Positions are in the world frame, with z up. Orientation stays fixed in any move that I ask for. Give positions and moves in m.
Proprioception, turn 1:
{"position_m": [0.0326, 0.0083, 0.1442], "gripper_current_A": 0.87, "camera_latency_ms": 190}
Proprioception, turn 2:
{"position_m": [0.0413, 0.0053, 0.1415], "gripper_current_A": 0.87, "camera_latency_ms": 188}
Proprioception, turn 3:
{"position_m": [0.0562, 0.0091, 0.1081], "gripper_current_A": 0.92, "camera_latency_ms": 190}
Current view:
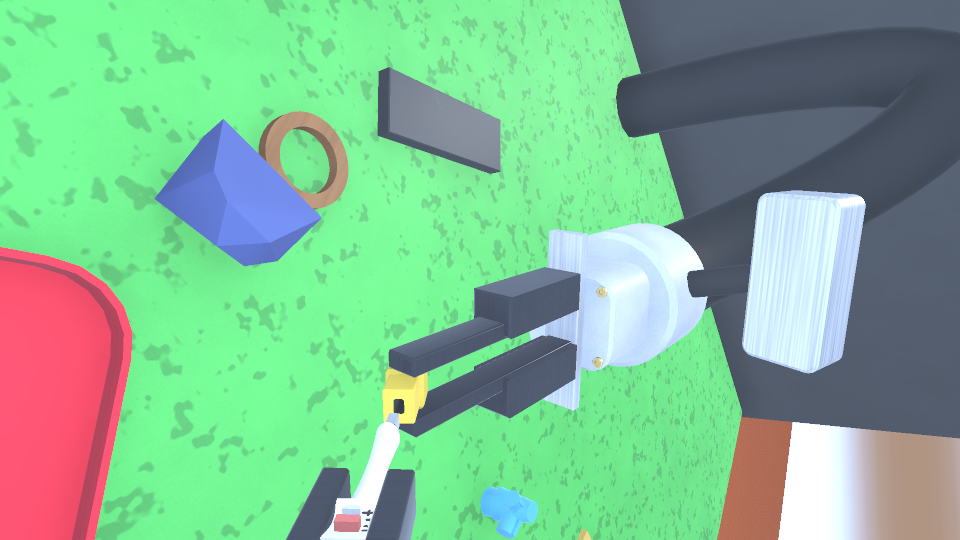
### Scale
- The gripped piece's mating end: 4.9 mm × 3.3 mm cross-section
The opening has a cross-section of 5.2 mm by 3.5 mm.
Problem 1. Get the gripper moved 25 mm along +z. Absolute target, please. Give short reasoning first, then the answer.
Now at [0.0562, 0.0091, 0.1081]
Move by [0.0000, 0.0000, 0.0250]
x: 0.0562 + 0.0000 = 0.0562
y: 0.0091 + 0.0000 = 0.0091
z: 0.1081 + 0.0250 = 0.1331
So: [0.0562, 0.0091, 0.1331]
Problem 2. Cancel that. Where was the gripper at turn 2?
[0.0413, 0.0053, 0.1415]
